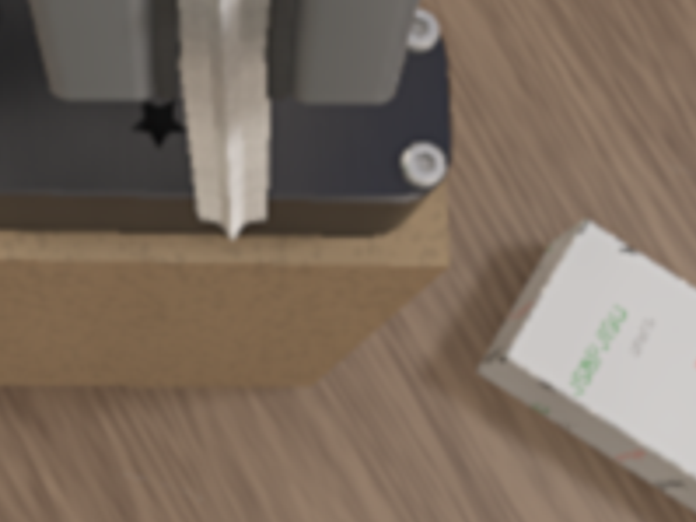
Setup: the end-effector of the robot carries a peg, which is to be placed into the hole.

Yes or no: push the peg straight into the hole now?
No. Swing the peg's tail end 8° right, pivoting on its bottom. Move the peg 12.3 mm left and 21.4 mm away from the camera. Then guide it straight in.
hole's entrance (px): (158, 121)
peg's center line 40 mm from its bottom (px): (225, 35)
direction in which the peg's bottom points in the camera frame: [0.04, 0.22, 0.97]
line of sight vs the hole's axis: 23°
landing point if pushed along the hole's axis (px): (209, 271)
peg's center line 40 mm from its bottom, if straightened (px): (285, 61)
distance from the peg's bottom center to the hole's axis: 24.7 mm
